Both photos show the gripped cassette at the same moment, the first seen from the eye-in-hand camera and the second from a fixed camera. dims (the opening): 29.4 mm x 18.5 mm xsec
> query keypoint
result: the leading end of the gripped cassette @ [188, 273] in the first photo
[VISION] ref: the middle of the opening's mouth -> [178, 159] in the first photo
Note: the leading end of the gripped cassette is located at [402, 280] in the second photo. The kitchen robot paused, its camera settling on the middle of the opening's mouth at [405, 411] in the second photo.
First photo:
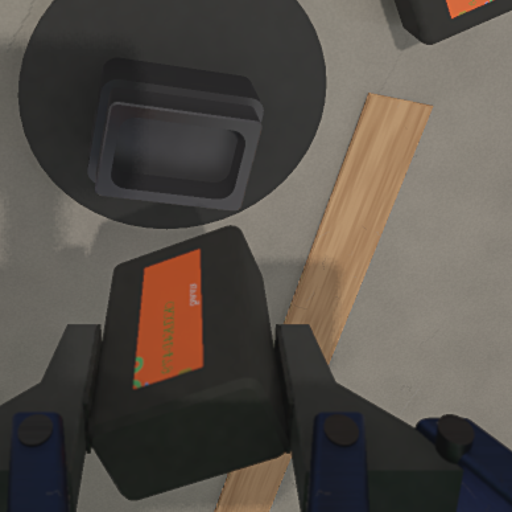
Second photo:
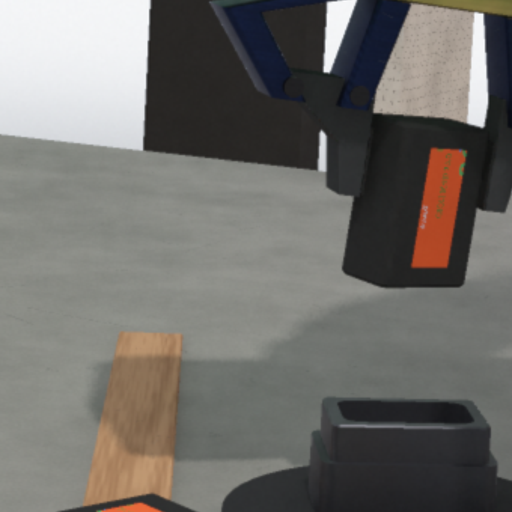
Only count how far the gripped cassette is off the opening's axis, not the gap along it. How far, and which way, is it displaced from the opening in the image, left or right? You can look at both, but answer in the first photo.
1.6 mm left
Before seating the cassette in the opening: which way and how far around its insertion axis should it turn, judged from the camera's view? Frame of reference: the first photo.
clockwise 34°
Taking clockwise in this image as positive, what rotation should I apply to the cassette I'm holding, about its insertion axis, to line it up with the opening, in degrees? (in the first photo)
+34°
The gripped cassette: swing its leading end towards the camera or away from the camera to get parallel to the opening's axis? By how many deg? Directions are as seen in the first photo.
Towards, 2 degrees
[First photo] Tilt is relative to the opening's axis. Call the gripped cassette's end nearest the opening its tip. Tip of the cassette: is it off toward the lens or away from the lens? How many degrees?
Away from the lens, 2°
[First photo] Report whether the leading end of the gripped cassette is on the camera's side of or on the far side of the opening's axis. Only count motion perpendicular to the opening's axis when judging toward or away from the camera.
Far side
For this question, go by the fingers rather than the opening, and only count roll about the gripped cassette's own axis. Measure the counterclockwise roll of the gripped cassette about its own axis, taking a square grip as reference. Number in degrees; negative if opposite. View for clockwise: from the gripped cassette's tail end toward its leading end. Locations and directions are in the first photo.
+23
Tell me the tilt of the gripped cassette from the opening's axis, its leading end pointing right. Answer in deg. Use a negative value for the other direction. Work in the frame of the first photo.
+6
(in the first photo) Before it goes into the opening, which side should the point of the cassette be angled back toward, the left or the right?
It should be angled back toward the left.
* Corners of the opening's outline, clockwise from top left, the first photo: [121, 115], [248, 132], [231, 201], [108, 186]
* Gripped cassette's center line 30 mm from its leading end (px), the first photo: [188, 405]
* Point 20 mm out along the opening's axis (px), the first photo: [186, 211]
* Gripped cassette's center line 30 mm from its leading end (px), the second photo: [424, 150]
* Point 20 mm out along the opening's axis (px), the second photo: [410, 324]
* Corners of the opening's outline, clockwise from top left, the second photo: [335, 399], [463, 402], [477, 424], [344, 421]
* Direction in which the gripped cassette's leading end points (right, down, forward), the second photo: [-0.16, 0.98, 0.10]
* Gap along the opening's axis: 28.2 mm
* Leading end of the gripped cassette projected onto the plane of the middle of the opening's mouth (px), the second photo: [395, 402]
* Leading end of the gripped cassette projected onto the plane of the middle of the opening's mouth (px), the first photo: [176, 191]
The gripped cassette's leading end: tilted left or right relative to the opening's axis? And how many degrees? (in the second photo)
Left, 6 degrees
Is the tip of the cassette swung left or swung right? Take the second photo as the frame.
It's swung left.
